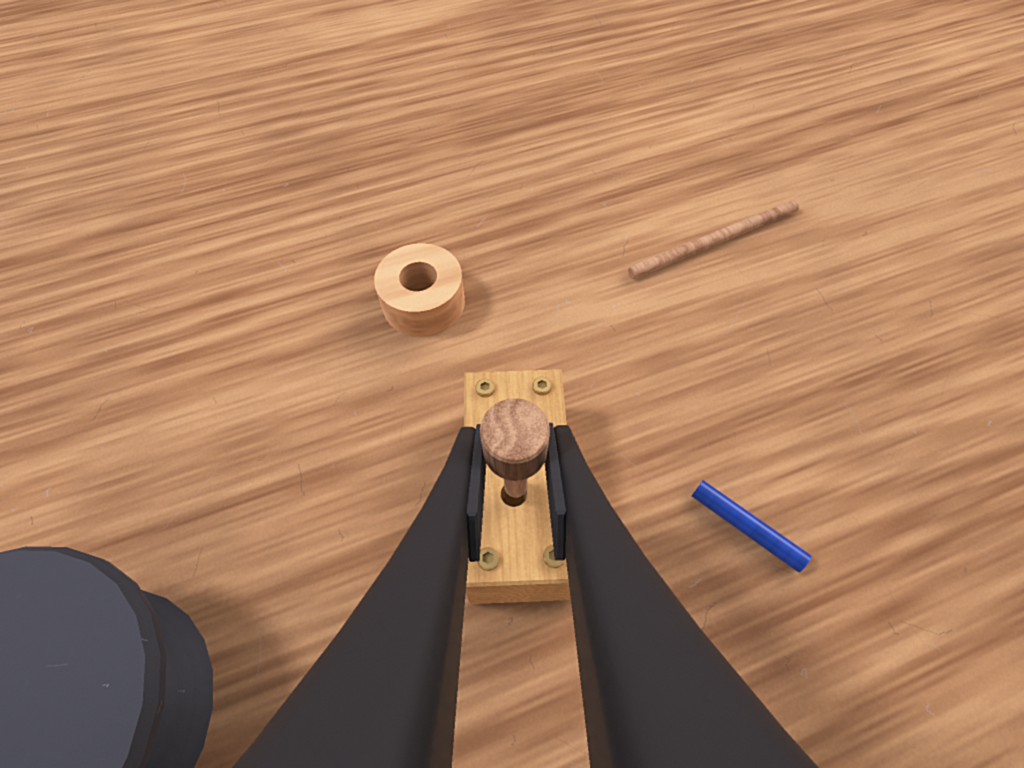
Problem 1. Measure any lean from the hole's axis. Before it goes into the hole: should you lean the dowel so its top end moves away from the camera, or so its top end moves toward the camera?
away

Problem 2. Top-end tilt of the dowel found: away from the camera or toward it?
The top end is tilted 4° toward the camera.

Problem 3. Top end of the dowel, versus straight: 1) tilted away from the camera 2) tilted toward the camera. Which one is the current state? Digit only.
2
